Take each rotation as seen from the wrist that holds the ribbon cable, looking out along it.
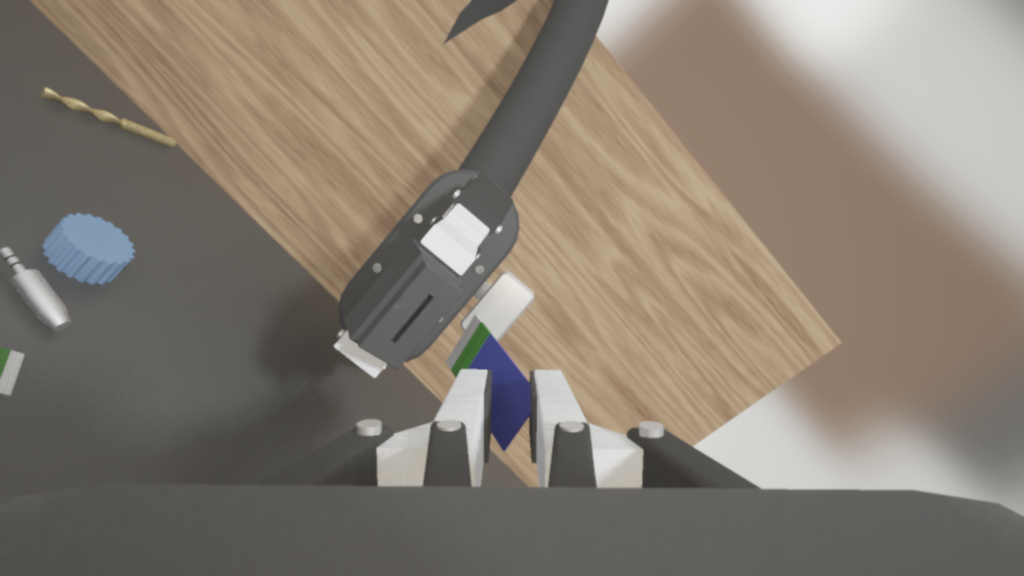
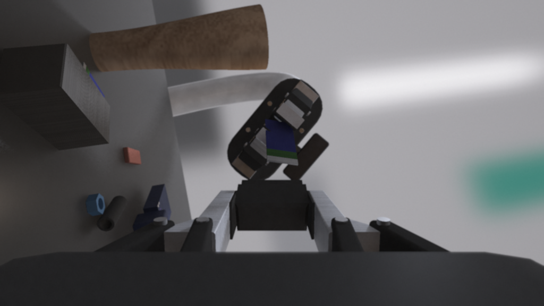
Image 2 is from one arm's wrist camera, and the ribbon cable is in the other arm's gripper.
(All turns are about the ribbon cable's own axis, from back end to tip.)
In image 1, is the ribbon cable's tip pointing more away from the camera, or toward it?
Away
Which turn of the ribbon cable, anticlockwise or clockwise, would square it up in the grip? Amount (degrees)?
36° anticlockwise
